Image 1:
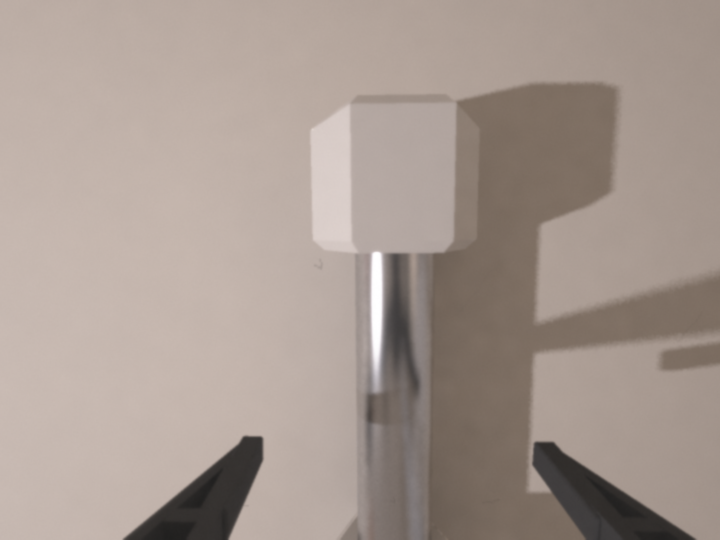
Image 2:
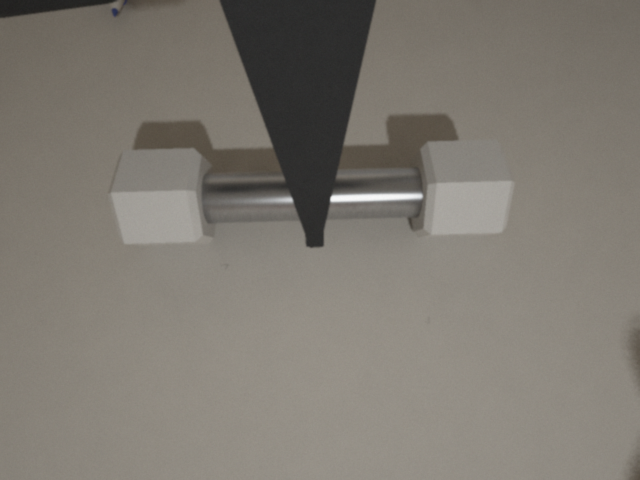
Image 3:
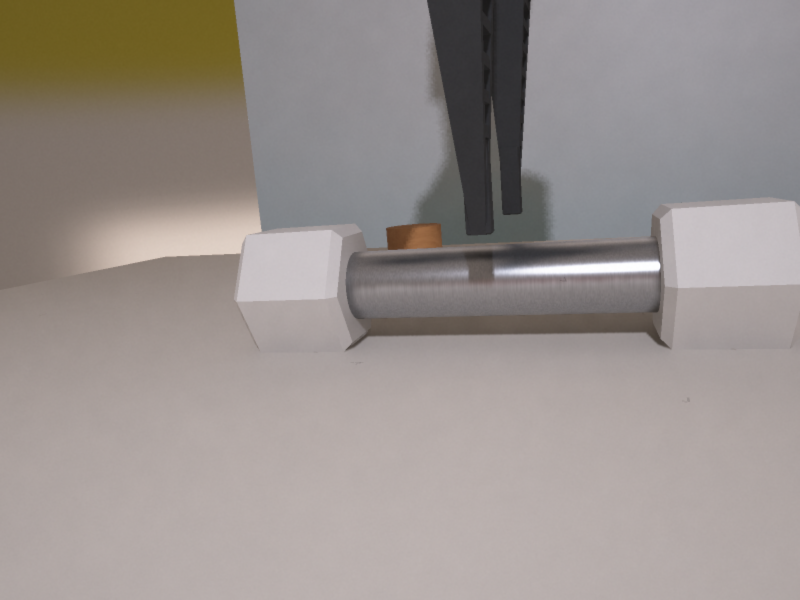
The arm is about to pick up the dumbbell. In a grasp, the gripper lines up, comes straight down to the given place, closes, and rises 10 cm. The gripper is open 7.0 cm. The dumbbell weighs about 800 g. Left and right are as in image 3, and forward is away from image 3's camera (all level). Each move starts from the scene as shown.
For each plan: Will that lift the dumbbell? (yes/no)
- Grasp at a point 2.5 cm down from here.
yes
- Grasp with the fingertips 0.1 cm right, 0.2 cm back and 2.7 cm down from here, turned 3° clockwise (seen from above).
yes
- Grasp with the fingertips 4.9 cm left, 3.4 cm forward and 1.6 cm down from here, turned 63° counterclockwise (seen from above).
no
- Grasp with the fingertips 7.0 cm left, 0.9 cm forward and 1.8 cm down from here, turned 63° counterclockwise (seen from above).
no
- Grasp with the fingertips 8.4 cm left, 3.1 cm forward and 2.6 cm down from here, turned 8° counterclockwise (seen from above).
no
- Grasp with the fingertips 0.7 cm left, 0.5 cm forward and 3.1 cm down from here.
yes
